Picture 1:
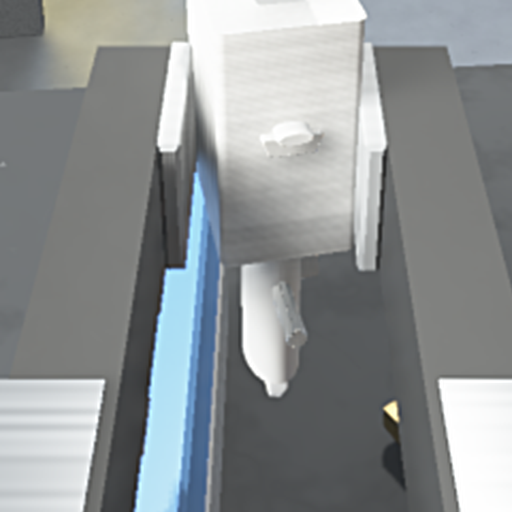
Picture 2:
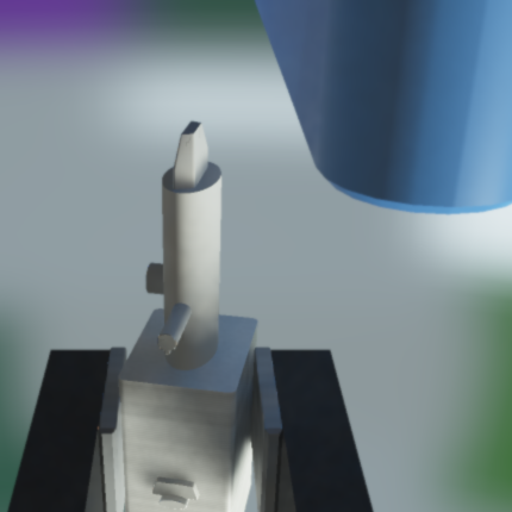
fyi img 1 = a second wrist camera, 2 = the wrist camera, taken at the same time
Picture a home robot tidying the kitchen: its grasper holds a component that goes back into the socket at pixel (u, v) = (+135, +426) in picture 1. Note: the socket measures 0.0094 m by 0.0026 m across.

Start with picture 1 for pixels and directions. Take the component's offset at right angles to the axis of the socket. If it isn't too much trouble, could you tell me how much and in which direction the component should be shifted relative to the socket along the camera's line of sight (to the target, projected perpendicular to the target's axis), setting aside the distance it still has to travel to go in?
1.8 mm toward the camera

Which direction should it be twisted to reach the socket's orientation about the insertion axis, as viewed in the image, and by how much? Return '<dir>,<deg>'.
clockwise,12

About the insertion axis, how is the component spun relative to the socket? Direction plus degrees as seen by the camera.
CCW 12°

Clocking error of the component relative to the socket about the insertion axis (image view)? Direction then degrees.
CCW 12 deg

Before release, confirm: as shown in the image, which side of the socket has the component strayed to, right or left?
Right
